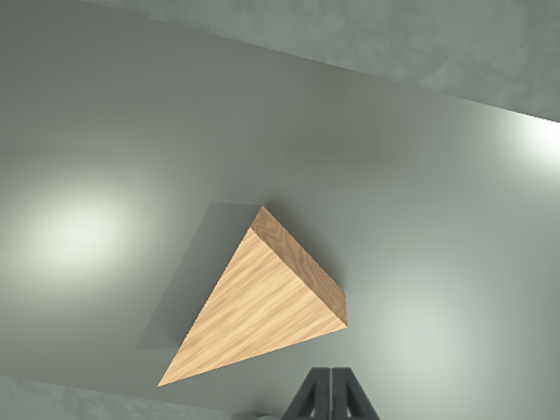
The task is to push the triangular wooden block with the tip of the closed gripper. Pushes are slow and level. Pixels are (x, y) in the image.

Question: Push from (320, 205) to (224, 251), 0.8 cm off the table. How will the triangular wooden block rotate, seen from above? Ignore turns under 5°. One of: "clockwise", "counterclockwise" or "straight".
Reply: counterclockwise

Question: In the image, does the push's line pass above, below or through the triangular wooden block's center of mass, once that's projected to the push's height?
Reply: Above it

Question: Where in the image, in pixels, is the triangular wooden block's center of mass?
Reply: (254, 302)

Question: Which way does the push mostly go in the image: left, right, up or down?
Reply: left
